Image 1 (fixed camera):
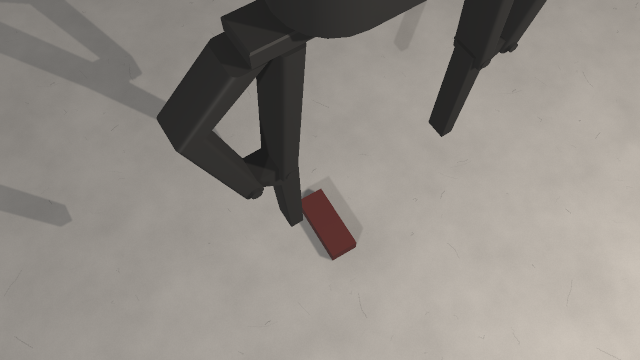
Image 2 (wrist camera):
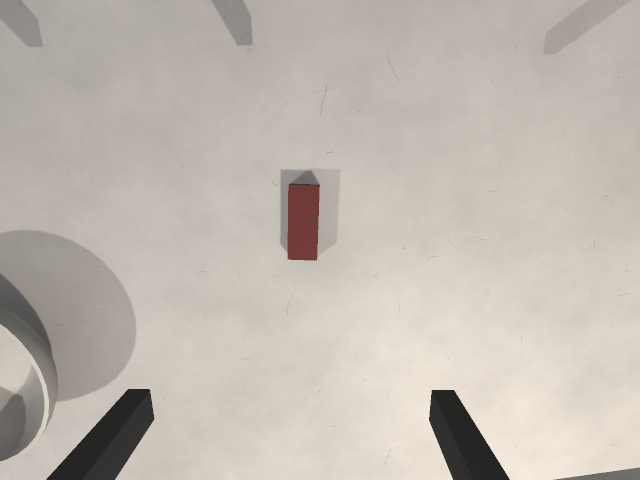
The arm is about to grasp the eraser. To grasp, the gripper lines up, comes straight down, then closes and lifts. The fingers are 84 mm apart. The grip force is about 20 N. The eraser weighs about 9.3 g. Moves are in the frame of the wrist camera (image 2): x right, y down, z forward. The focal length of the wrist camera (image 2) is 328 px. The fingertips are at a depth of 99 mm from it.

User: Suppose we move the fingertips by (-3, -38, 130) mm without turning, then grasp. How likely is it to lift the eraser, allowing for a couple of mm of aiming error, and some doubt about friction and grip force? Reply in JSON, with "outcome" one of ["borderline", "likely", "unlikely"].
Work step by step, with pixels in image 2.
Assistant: Open fingertips: (242, 257) and (362, 257)
Their height above the table: 7 mm
Way in: clear.
The fingers overlap it by 4 mm from their tips.
Width at the pads: 20 mm
Once gripped, the pads press on it head-on.
Weight: about 9.3 g
Center of mass: (303, 222), 23 mm horizontally from the middle of where it's gripped
The pads can hold that.
Answer: {"outcome": "likely"}

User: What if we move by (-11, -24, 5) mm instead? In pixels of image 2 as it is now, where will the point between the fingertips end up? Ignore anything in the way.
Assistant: (258, 320)

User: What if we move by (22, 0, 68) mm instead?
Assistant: (345, 337)

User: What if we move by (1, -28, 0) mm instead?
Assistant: (294, 313)

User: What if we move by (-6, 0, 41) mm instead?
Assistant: (284, 356)
